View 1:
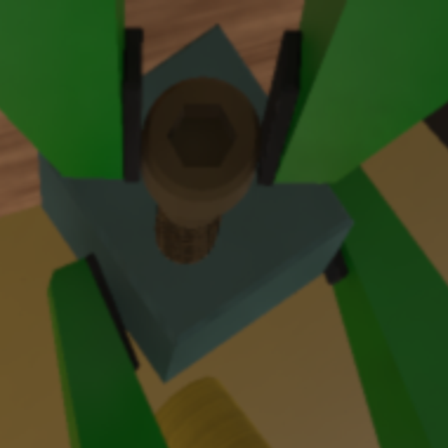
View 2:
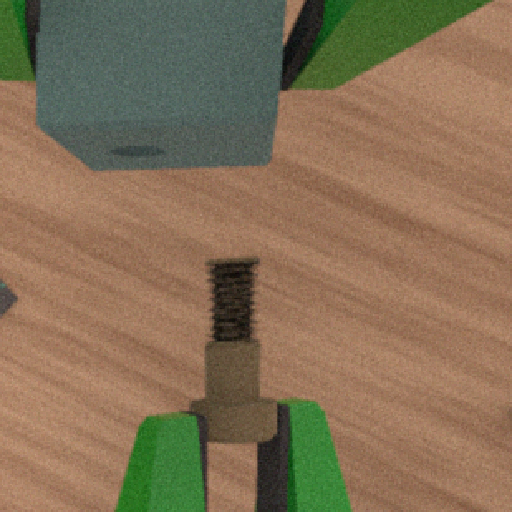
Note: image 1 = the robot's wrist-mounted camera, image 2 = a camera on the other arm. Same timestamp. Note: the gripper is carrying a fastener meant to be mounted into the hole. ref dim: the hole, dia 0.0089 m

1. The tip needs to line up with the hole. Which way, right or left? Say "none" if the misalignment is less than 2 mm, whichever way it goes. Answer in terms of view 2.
Left

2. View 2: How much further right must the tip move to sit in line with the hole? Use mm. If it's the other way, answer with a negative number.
-14.4

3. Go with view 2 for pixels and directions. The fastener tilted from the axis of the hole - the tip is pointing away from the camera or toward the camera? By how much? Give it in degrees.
Away, 1.4°

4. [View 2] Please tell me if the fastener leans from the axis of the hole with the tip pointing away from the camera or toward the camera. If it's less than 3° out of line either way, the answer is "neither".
neither

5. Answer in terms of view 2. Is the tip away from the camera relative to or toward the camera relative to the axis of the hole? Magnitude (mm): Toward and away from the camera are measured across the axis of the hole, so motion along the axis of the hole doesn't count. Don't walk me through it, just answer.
Toward, 11.2 mm

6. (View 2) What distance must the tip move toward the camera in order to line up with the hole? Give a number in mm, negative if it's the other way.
-11.2

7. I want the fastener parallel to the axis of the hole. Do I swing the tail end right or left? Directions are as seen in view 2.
Left

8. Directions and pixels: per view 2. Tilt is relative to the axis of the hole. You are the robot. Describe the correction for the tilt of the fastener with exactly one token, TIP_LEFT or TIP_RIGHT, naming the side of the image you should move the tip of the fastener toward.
TIP_RIGHT
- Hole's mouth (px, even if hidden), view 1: (222, 166)
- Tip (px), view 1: (185, 233)
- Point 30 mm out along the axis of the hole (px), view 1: (261, 30)
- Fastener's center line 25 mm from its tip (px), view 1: (202, 137)
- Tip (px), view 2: (232, 259)
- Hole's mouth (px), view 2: (138, 151)
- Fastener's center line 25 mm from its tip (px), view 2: (232, 435)
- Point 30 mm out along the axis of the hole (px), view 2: (130, 348)
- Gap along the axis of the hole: 16.4 mm
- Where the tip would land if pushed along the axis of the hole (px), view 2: (240, 134)
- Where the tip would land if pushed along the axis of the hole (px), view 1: (172, 285)

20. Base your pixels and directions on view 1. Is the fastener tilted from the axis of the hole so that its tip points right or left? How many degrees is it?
Right, 1.6°
